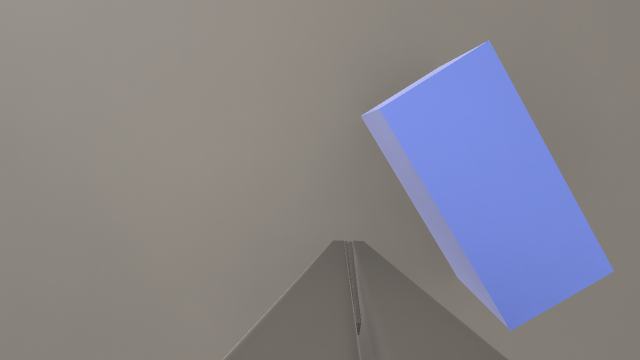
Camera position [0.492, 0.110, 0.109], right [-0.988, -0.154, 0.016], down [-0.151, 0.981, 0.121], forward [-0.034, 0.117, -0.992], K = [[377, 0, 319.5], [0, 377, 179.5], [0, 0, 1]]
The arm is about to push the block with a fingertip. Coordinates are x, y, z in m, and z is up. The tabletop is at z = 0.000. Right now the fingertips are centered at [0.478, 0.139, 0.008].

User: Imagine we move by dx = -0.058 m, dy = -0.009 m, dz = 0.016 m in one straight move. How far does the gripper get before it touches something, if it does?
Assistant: About 0.016 m
